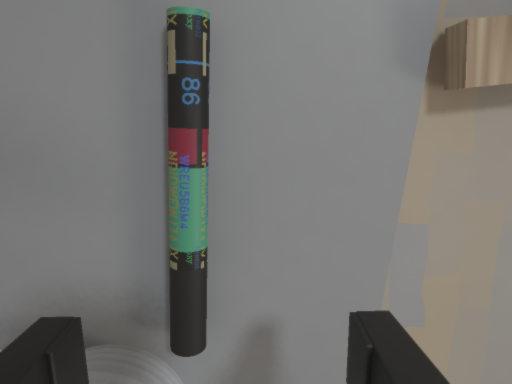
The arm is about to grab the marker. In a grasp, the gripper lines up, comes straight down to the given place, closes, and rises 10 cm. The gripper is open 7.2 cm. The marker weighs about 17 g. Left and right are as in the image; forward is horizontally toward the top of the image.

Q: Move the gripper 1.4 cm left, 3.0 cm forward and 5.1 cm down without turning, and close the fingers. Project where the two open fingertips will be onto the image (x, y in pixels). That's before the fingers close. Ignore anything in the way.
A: (98, 200) and (281, 198)

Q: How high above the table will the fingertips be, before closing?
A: 1.5 cm

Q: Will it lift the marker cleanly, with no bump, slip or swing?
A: No

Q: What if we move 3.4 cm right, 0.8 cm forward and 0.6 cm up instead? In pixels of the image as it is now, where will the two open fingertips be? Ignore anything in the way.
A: (207, 337) and (487, 332)

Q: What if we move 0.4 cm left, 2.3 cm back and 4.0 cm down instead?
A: (125, 339) and (307, 336)
